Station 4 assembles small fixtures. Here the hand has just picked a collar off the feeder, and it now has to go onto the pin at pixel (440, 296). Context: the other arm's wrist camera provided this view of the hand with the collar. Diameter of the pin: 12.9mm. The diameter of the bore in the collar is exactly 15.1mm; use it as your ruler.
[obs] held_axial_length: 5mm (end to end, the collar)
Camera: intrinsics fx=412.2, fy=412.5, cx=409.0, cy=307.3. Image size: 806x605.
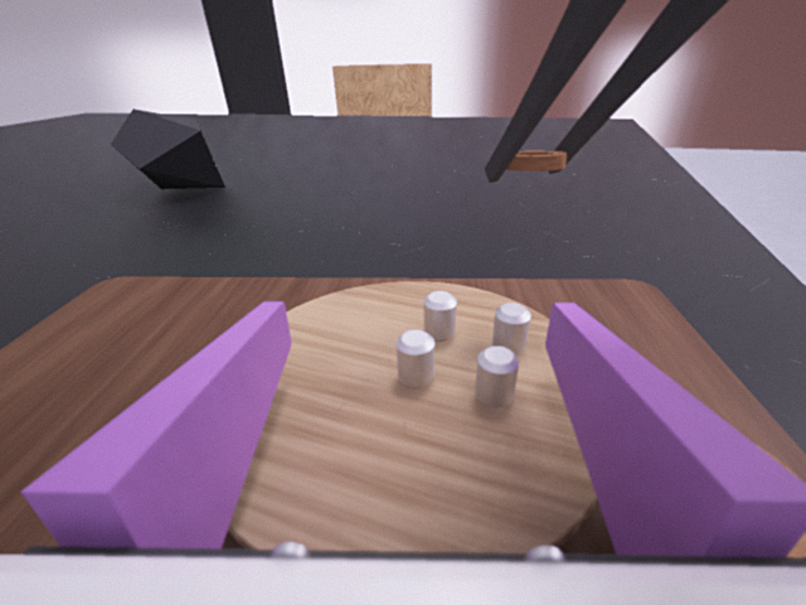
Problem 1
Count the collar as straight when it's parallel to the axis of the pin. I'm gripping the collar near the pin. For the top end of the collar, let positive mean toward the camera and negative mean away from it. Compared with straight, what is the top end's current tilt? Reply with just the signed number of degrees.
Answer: -8

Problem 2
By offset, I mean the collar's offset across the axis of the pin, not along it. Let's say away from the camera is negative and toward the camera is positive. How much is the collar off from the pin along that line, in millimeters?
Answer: -18.5 mm

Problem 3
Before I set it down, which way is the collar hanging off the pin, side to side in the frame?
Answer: Right

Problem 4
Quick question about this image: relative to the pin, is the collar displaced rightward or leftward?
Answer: It's displaced rightward.

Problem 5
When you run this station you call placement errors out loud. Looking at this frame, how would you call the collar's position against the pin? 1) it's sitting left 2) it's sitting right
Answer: 2
